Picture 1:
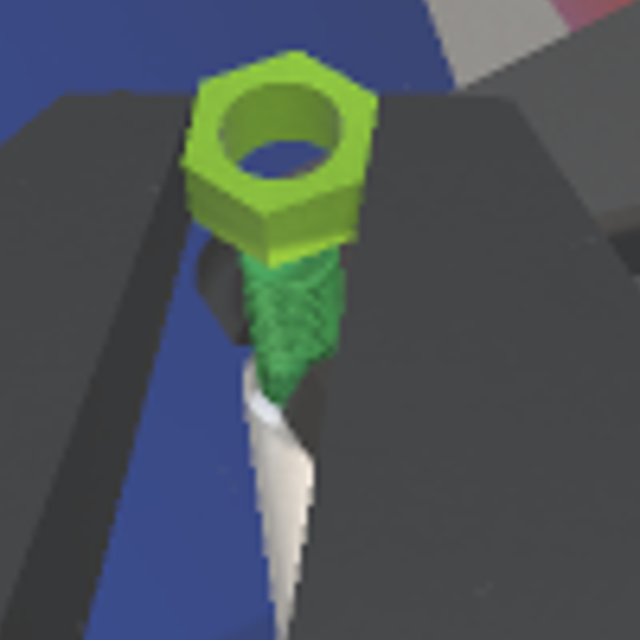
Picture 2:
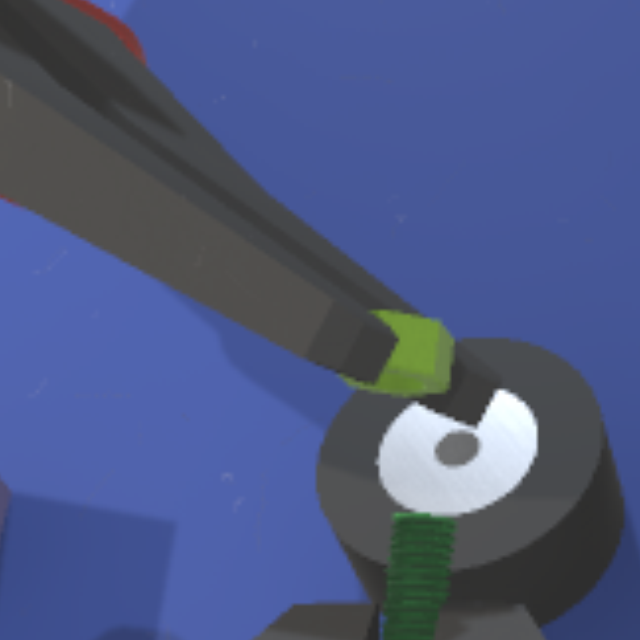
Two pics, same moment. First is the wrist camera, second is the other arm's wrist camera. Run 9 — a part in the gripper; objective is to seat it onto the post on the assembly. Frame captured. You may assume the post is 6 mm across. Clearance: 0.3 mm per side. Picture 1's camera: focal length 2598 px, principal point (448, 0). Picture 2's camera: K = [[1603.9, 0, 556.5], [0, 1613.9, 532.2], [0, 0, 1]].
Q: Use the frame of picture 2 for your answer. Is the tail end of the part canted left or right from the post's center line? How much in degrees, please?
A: 0 deg
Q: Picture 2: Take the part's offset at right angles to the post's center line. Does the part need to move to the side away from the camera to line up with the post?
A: No
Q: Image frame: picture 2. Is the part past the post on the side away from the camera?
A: Yes
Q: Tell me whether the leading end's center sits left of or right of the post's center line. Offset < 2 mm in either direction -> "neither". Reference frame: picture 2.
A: Left
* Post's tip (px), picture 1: (288, 245)
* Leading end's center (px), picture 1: (287, 187)
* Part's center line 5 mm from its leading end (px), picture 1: (281, 131)
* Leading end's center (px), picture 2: (390, 382)
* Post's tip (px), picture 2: (425, 518)
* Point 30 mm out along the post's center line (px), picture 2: (461, 196)
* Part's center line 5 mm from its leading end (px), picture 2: (396, 329)
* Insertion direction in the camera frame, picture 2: [-0.10, 0.98, -0.17]
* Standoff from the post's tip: 0.0125 m
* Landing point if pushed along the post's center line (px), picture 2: (374, 517)
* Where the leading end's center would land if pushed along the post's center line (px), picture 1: (301, 317)
